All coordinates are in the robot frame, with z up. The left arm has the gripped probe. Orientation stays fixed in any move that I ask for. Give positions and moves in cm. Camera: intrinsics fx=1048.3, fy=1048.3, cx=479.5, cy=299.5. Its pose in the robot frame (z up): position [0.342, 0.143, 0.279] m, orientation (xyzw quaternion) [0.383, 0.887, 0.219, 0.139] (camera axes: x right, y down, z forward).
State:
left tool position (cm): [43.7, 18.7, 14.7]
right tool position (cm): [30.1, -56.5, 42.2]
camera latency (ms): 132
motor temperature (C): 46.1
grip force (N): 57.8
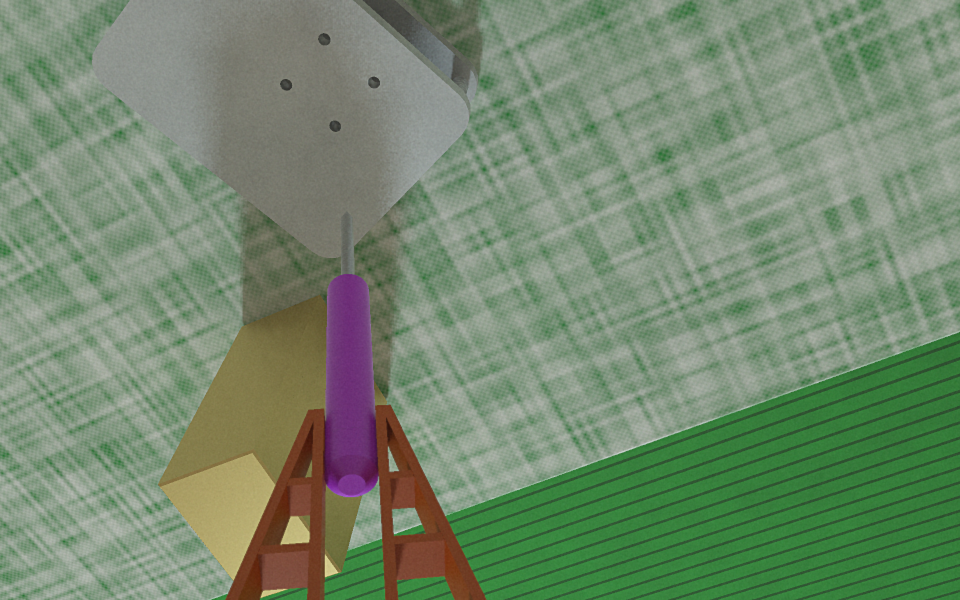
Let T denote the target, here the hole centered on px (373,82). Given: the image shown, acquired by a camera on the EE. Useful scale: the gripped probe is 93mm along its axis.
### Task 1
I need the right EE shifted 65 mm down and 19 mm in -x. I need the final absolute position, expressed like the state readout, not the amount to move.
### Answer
[28.2, -56.5, 35.7]

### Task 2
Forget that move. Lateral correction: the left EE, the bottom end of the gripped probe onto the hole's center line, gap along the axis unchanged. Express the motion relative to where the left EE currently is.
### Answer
[-1.2, -1.1, 0.0]
